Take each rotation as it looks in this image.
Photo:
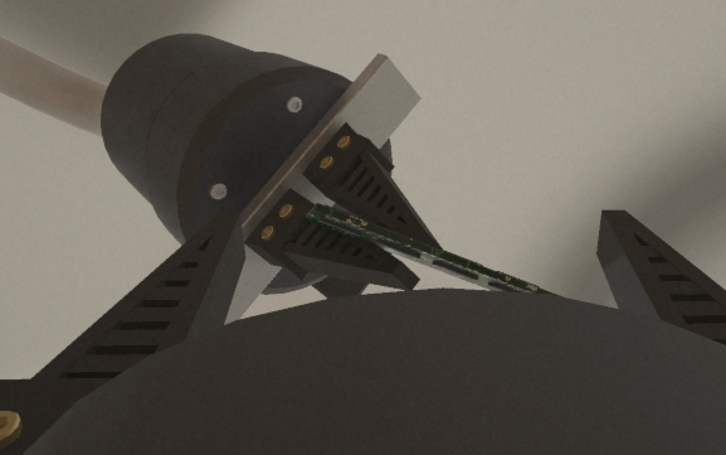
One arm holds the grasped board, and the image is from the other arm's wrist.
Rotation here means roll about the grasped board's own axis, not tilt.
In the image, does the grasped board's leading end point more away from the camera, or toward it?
Toward

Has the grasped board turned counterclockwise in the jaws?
Yes

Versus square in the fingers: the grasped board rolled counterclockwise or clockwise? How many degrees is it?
Counterclockwise, 18°
